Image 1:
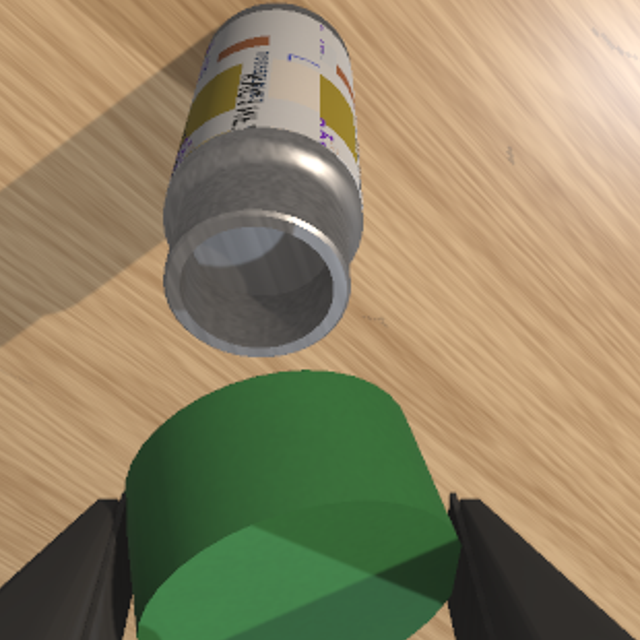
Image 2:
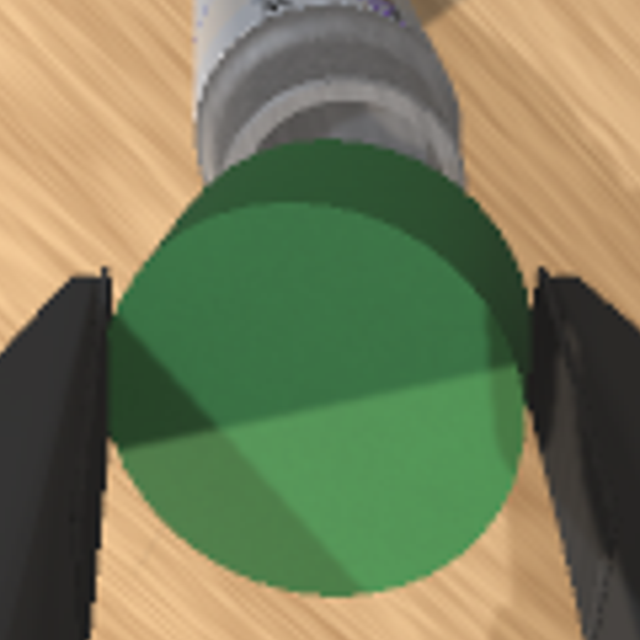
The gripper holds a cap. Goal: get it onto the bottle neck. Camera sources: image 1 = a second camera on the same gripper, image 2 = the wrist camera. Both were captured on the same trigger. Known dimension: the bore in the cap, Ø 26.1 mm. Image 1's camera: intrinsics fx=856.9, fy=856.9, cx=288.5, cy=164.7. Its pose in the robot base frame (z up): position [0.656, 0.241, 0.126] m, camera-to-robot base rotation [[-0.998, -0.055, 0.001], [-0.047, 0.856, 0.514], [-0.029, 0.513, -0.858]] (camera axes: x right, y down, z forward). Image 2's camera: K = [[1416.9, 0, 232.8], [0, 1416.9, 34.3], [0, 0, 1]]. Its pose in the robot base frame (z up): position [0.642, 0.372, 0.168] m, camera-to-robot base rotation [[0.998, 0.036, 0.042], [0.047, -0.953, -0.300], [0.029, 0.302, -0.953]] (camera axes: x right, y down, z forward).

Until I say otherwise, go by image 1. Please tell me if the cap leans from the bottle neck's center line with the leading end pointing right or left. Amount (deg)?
15.4 deg left
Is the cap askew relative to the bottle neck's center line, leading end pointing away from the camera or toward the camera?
toward
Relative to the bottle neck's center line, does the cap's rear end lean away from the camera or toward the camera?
away
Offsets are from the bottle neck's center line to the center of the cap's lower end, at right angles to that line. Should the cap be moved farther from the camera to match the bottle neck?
No
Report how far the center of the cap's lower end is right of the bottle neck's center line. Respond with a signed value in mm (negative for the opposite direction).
3.3
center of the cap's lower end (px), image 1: [270, 470]
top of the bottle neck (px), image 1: [256, 290]
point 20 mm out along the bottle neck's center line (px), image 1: [245, 402]
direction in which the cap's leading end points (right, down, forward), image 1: [-0.23, -0.55, 0.80]
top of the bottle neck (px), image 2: [343, 195]
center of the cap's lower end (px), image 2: [339, 318]
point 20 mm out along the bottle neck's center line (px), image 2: [366, 289]
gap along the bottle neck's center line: 28.1 mm
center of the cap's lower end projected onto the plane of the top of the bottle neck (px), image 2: [311, 181]
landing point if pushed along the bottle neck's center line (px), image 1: [280, 300]
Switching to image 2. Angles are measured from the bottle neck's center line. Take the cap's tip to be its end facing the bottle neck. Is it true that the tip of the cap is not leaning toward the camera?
Yes
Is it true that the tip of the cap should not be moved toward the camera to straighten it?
No
